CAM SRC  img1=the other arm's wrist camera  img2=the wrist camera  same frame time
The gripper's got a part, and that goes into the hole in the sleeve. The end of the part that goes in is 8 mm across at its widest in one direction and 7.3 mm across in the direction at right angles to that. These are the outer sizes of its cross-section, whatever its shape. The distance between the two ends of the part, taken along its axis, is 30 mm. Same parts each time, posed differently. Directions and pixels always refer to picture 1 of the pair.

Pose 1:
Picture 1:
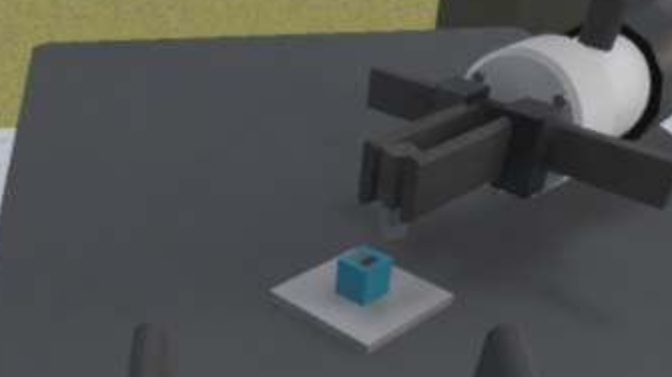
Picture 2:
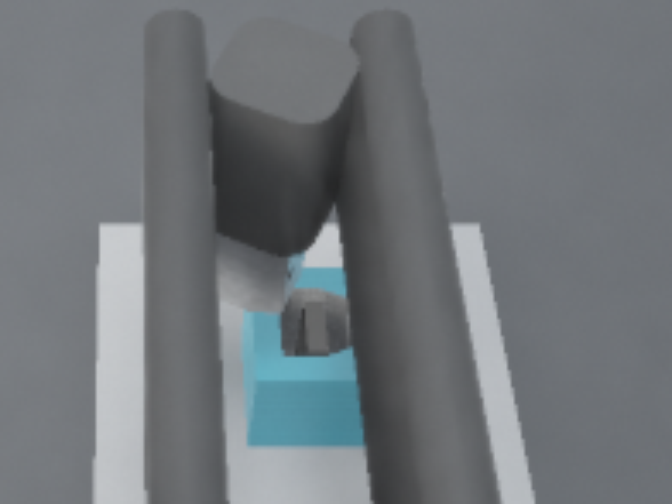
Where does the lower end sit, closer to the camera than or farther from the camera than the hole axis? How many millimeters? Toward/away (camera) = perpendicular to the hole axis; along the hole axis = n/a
closer, 1.9 mm
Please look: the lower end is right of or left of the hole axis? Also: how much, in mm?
right, 7.8 mm
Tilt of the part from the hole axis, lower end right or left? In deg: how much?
right, 1°
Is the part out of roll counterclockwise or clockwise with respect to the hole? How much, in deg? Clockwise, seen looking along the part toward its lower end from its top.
clockwise, 26°
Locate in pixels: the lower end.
x=391, y=233
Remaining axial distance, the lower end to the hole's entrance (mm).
12.0 mm

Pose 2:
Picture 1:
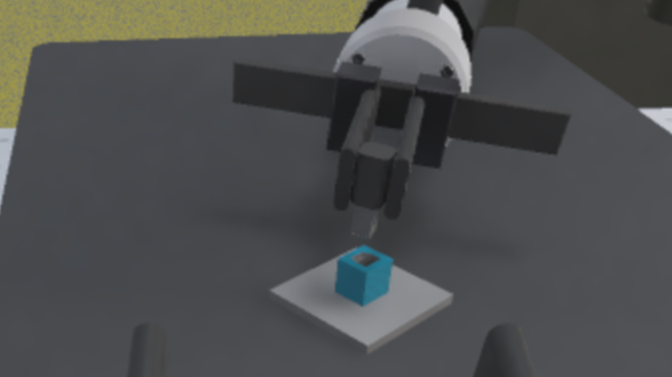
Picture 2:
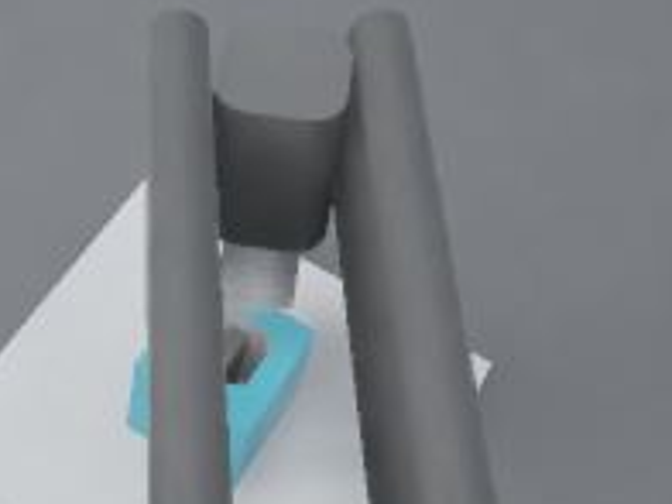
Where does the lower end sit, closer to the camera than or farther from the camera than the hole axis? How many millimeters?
closer, 1.0 mm
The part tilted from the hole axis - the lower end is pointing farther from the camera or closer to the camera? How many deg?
farther, 3°
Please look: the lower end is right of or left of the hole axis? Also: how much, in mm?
left, 2.1 mm
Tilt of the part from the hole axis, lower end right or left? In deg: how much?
left, 3°
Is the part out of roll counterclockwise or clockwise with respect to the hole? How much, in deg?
counterclockwise, 23°
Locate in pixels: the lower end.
x=362, y=231
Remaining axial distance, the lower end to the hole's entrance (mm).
11.2 mm

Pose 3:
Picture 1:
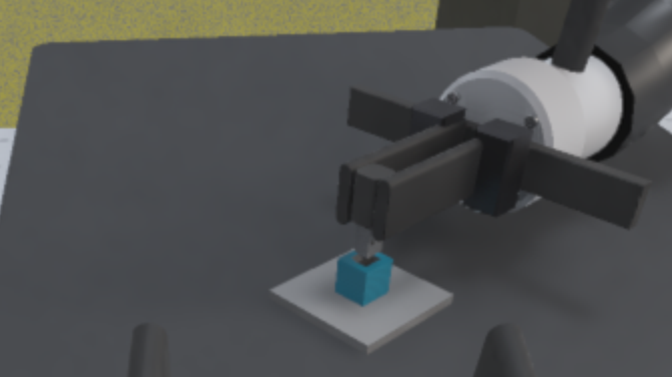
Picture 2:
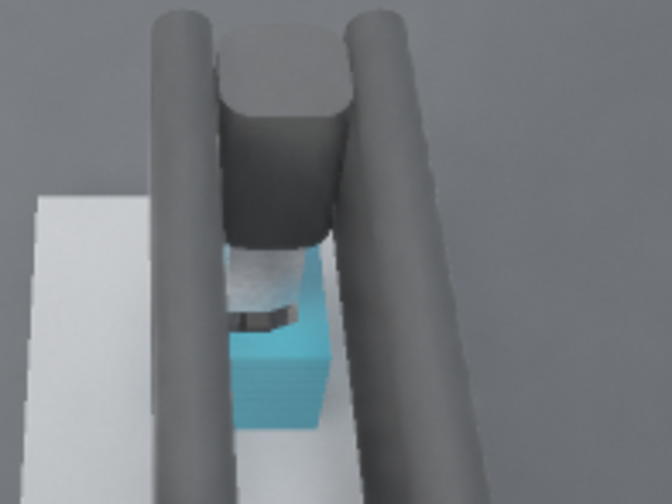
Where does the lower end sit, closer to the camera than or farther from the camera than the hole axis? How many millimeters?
0.0 mm
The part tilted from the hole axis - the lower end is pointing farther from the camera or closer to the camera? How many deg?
0°
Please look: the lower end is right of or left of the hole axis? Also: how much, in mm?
0.0 mm
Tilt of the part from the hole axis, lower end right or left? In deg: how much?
0°
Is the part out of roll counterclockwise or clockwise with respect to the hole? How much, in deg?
0°
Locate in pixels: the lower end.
x=366, y=251
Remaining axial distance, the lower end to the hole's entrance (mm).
2.9 mm
